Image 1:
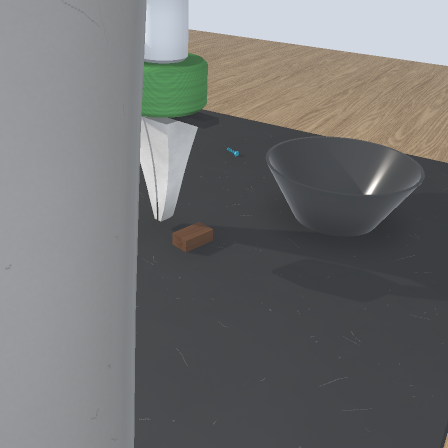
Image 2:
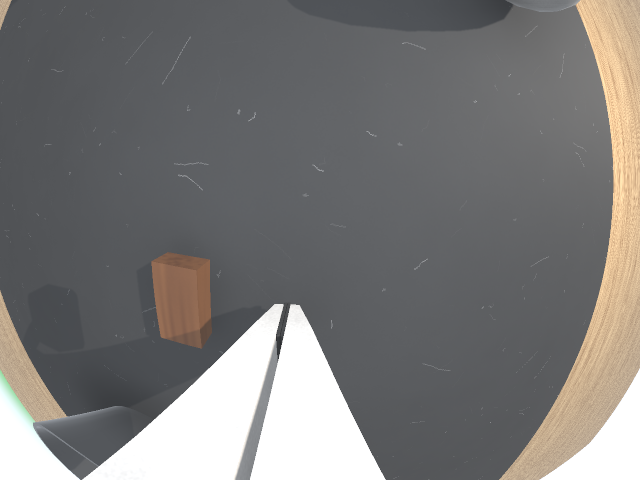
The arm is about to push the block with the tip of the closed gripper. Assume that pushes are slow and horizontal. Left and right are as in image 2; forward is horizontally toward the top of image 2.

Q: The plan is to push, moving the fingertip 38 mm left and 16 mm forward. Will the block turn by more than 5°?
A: Yes

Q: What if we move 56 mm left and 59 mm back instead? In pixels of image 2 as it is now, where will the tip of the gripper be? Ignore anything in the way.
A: (192, 405)

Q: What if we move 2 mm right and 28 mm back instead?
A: (295, 376)
